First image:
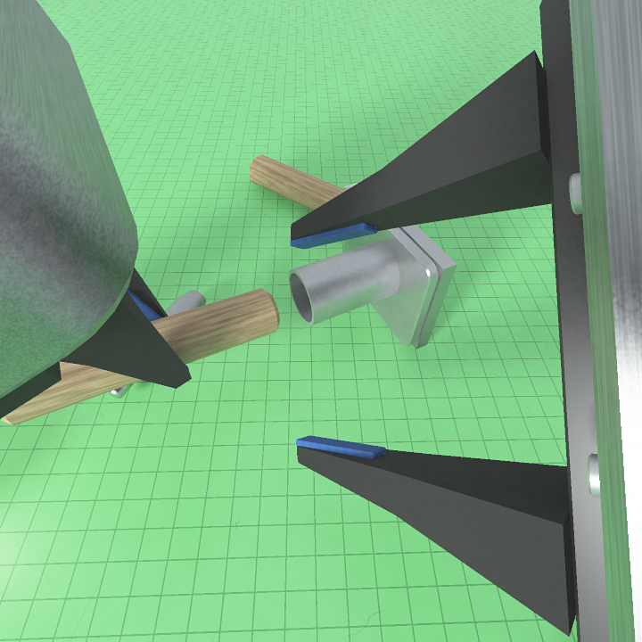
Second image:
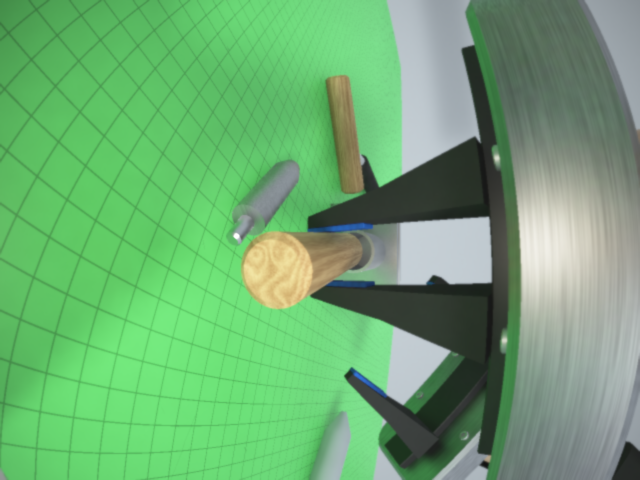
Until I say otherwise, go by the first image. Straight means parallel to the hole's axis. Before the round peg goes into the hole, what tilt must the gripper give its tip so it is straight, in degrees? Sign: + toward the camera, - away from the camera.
+6.5°
